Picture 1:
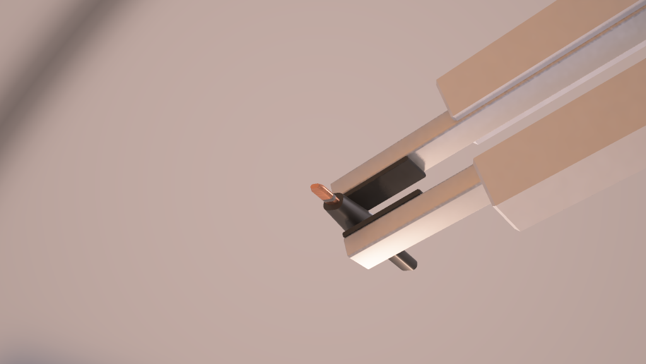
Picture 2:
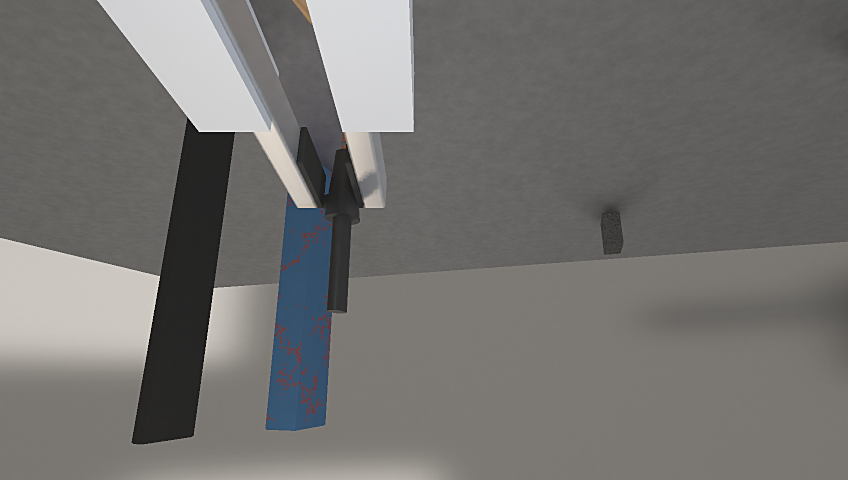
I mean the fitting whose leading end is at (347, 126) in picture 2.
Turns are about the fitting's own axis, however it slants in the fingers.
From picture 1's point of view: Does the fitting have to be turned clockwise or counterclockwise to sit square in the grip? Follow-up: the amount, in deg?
23° counterclockwise
